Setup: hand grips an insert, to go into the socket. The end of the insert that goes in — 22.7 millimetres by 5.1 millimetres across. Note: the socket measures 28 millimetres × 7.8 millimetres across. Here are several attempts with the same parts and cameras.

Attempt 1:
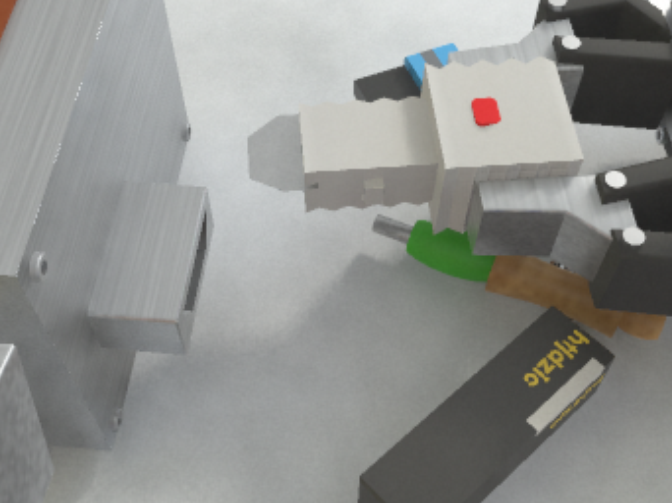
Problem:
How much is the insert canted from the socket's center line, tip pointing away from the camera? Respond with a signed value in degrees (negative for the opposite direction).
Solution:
-7
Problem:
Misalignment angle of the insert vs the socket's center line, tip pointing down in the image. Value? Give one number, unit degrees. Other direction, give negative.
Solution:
8
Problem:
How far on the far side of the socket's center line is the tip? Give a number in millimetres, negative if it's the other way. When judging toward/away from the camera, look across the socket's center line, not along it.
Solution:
18.1
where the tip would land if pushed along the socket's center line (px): [220, 159]
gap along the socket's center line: 6.7 mm

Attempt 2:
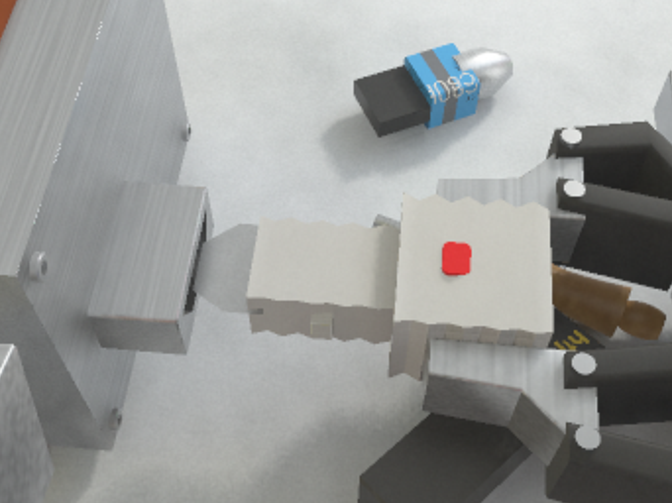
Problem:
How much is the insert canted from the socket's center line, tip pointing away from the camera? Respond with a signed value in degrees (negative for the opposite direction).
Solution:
0
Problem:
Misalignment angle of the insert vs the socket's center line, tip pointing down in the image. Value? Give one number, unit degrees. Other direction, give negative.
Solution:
0
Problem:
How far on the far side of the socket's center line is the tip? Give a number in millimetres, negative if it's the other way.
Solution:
0.0
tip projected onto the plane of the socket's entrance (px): [197, 269]
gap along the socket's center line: 0.3 mm

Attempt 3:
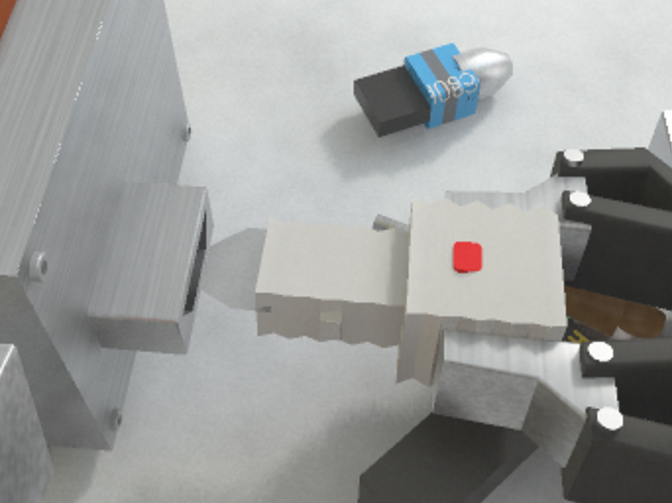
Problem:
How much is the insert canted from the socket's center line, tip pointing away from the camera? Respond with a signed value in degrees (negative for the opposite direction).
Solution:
-1
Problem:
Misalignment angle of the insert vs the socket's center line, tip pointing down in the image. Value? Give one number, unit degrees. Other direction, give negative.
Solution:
-1
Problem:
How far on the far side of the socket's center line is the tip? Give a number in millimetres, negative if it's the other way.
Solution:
-1.9
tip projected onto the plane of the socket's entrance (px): [195, 270]
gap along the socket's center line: 2.3 mm

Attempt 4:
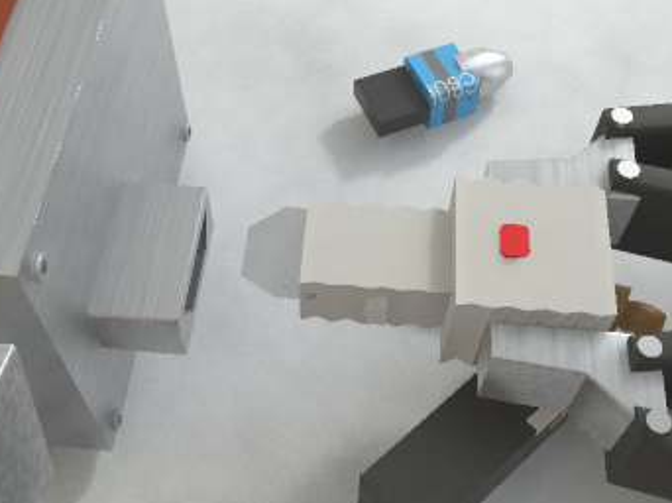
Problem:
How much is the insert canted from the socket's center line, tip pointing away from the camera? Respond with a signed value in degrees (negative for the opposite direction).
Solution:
-2
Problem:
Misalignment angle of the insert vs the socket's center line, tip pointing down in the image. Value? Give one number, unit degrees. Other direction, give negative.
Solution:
0
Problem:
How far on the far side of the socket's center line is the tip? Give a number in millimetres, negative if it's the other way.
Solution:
-4.7
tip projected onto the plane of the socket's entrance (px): [194, 250]
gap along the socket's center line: 10.9 mm

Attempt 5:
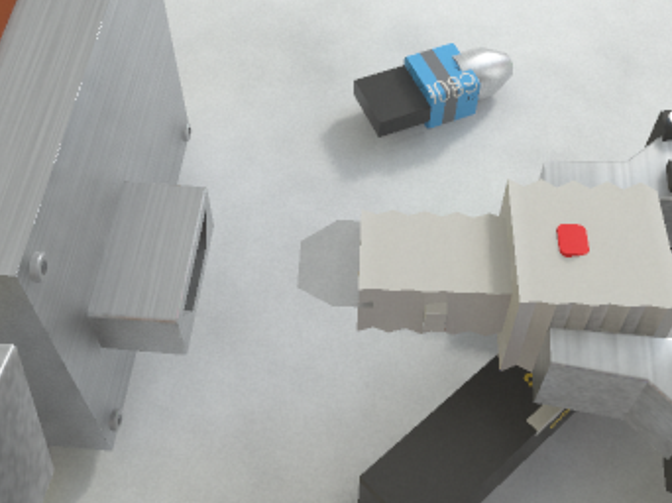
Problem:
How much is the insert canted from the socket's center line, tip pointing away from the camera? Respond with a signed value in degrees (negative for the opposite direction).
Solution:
-2
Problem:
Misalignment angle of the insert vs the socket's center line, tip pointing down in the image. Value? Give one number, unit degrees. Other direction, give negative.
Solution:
3
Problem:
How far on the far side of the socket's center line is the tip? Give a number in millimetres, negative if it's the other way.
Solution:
-5.1
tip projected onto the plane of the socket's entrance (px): [192, 259]
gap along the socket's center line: 22.5 mm

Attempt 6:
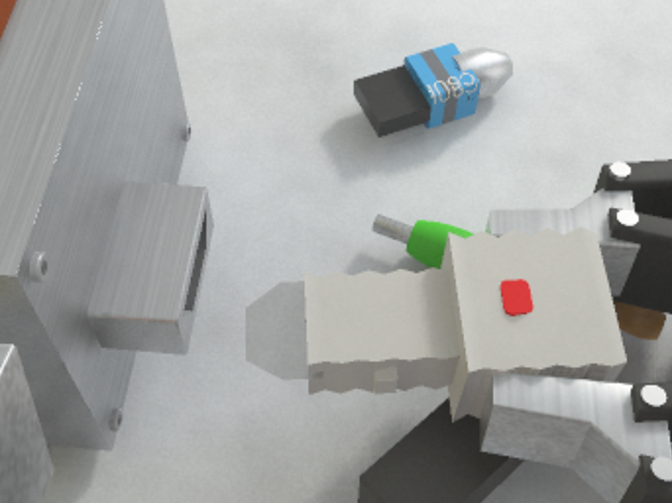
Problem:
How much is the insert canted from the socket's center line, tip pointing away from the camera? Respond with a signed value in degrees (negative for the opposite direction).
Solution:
-5
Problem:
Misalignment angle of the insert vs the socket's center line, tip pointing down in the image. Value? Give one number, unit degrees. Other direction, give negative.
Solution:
7
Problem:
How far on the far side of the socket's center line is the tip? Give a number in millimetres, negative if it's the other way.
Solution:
-7.3
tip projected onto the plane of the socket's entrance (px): [184, 331]
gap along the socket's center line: 12.9 mm

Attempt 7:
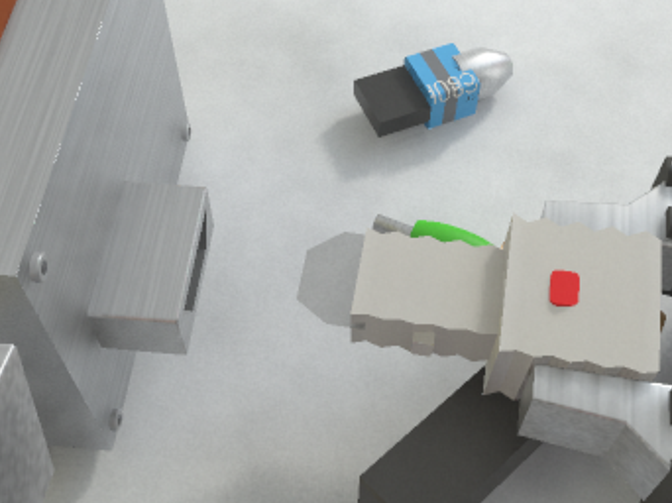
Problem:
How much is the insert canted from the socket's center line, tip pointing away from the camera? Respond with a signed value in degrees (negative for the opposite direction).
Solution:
3
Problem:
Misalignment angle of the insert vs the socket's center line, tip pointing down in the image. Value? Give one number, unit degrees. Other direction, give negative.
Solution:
-4
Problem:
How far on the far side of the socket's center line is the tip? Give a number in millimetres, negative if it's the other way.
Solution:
3.2
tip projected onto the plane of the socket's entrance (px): [200, 269]
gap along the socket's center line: 22.5 mm

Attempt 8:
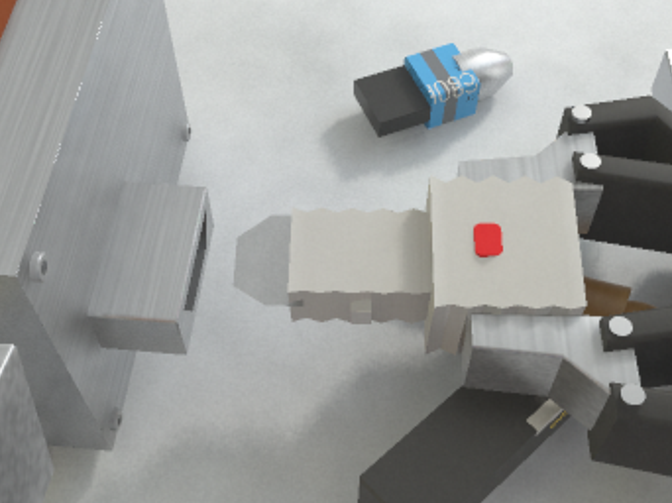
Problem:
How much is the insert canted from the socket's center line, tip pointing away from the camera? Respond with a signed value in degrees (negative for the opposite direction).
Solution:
-2
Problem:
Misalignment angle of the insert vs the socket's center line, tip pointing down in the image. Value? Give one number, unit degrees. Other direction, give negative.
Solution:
4
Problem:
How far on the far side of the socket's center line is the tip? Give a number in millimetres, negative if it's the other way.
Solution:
6.0
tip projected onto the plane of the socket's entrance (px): [203, 261]
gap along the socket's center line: 7.3 mm
